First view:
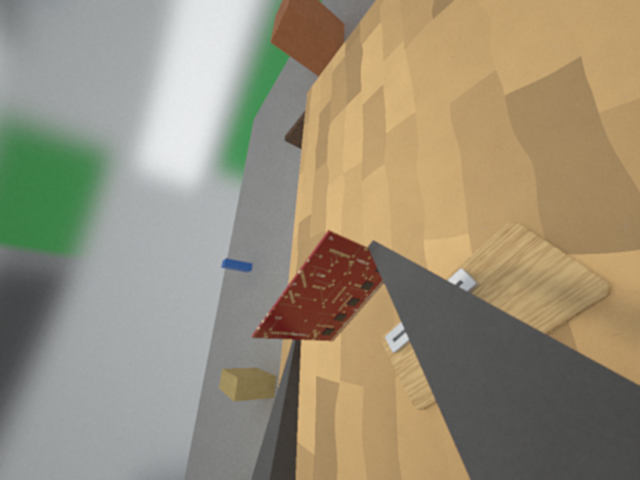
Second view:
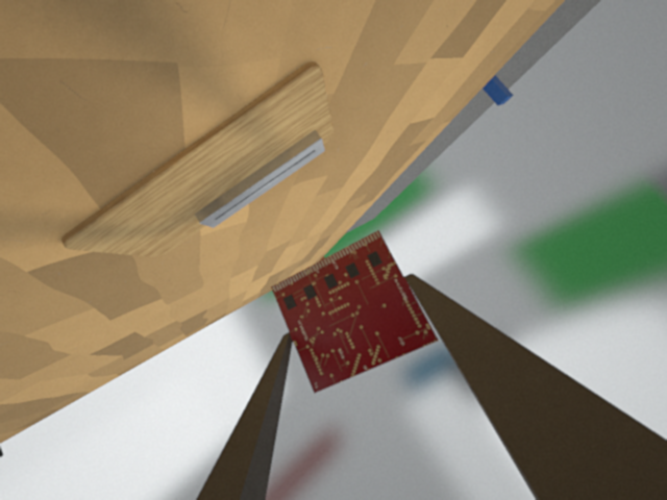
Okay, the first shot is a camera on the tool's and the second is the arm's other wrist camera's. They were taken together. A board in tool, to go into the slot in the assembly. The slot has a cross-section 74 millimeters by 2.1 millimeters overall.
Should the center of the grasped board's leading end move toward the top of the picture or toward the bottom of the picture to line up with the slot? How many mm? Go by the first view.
Down, 1 mm

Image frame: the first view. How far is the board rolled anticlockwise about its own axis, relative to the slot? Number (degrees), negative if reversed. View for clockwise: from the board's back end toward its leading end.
7

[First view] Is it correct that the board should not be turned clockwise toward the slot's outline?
No

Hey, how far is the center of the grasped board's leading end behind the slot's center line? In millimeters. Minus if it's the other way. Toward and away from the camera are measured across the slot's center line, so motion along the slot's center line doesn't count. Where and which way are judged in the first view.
7

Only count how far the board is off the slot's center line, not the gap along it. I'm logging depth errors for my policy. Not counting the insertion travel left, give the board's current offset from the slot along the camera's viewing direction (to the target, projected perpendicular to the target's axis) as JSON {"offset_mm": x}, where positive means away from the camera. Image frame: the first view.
{"offset_mm": 7}

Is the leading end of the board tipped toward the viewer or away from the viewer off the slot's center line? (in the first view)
Away

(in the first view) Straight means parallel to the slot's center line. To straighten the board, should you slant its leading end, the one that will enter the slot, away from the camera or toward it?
toward
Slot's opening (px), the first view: [424, 313]
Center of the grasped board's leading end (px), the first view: [364, 304]
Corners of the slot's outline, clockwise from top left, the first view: [393, 338], [459, 281], [461, 283], [394, 341]
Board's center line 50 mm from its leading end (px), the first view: [309, 292]
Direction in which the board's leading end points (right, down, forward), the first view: [0.73, 0.29, 0.62]
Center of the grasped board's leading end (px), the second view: [322, 259]
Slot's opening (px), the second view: [264, 186]
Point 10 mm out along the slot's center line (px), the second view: [273, 199]
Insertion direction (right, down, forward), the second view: [-0.55, -0.82, 0.15]
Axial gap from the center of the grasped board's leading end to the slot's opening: 56 mm
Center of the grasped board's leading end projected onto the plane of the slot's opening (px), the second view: [273, 184]
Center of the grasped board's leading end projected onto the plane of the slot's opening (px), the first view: [416, 311]
